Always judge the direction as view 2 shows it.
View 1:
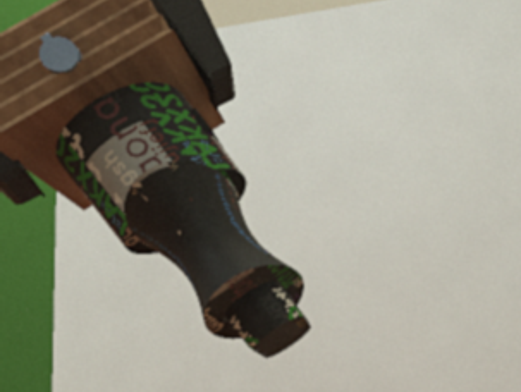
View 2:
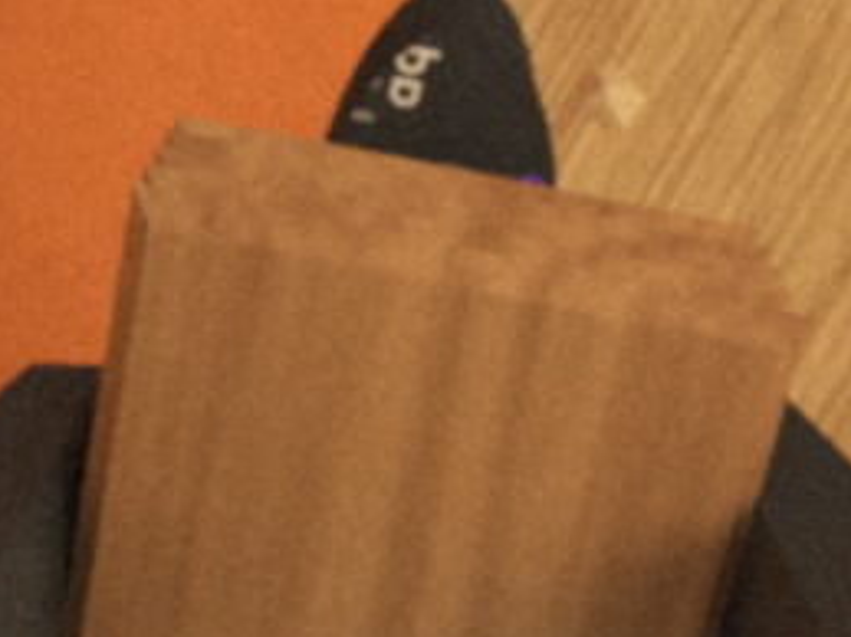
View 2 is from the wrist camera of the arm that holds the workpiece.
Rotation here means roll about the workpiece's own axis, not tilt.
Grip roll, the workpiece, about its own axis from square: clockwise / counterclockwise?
clockwise

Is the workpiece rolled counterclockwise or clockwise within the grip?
clockwise
